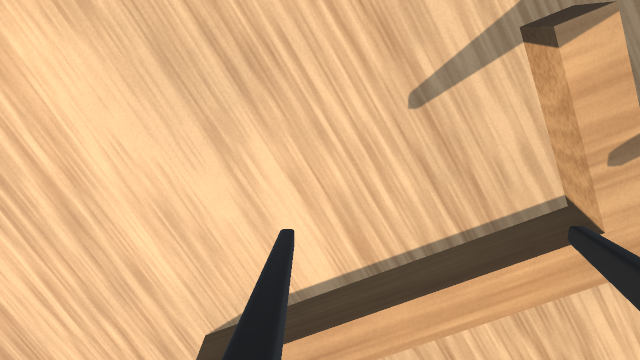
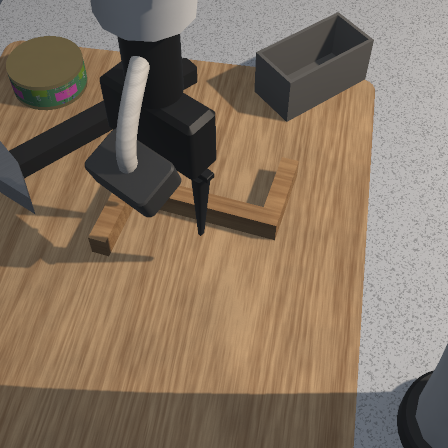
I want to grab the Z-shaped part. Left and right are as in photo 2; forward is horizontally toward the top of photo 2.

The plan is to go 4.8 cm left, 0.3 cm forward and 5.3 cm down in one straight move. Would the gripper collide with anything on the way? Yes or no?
Yes
